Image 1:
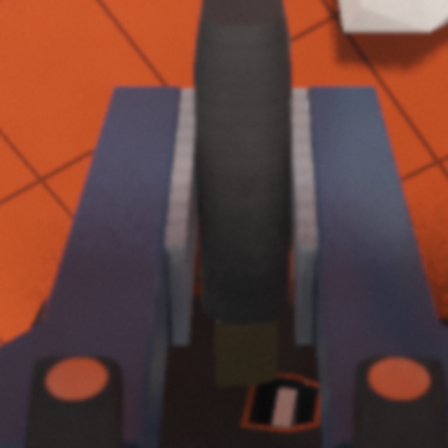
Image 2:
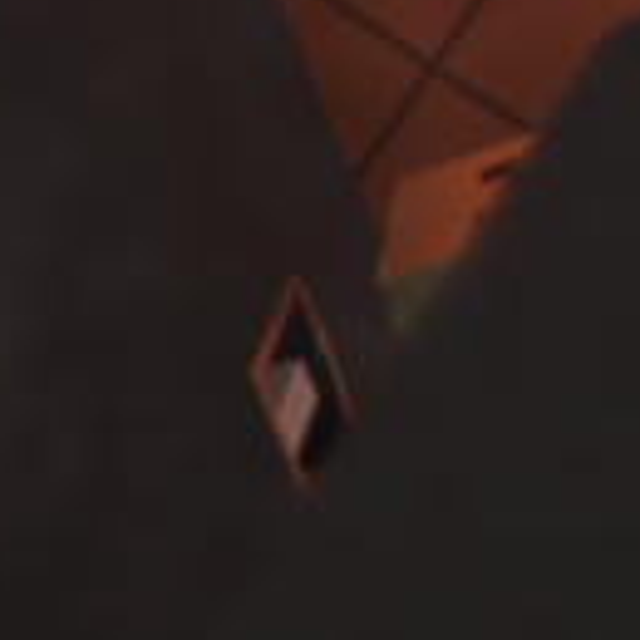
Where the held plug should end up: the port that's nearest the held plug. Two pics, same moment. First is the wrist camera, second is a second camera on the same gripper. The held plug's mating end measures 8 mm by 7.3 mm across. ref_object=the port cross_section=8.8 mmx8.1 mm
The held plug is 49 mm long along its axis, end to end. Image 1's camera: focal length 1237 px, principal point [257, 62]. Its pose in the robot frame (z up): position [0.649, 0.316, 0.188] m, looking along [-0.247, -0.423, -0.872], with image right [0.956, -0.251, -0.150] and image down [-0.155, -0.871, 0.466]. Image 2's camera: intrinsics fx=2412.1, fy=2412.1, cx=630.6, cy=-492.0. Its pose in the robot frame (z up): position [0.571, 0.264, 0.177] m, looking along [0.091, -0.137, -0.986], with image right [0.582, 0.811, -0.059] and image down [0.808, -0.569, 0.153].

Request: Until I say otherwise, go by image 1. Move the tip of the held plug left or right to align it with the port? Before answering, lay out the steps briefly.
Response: Leading end at [247, 364], port at [284, 402]
Gap along the axis ≈ 7.4 mm
Pushed straight in, it lands at [247, 409]
Its miss has a component of 37.3 px left
Scale that way ≈ 7.95 px/mm
Offset = 37.3 / 7.95 = 4.7 mm
=> Right
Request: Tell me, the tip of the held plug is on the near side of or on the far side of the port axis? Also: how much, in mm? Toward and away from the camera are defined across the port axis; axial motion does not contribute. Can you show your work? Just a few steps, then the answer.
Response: Image 1: leading end at [247, 364], port at [284, 402]
Image 2: leading end at [413, 295], port at [310, 407]
Let g be the gap along the axis, d the offset away from image 1's camera, and s the offset to the right in image 1
s ≈ -4.7 mm
In image 1 it looks 4.4 mm out along the axis: 0.73 g + 0.69 d + 0.01 s = 4.4
In image 2 it looks 5.7 mm out along the axis: 0.94 g + 0.28 d + 0.18 s = 5.7
Solving: g = 7.4 mm, d = -1.3 mm
=> Near side, 1.3 mm
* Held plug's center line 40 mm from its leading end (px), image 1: [243, 79]
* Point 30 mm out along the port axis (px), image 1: [286, 205]
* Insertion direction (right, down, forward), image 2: [-0.93, 0.35, 0.11]
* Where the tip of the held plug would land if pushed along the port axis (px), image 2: [267, 344]
